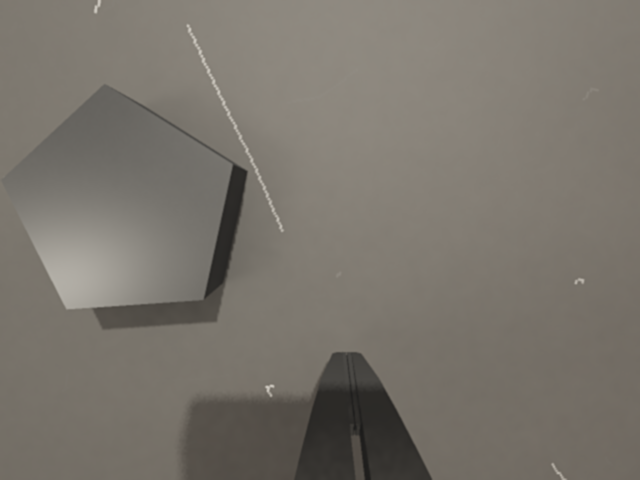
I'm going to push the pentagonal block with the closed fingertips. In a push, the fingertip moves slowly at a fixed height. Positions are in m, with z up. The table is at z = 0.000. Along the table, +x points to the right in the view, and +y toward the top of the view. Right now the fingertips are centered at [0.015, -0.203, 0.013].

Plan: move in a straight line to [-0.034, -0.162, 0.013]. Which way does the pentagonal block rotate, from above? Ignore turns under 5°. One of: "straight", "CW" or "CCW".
straight

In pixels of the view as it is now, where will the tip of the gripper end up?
[194, 235]

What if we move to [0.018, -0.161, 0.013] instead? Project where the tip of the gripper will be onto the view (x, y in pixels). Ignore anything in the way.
[354, 229]

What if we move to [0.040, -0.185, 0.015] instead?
[423, 306]
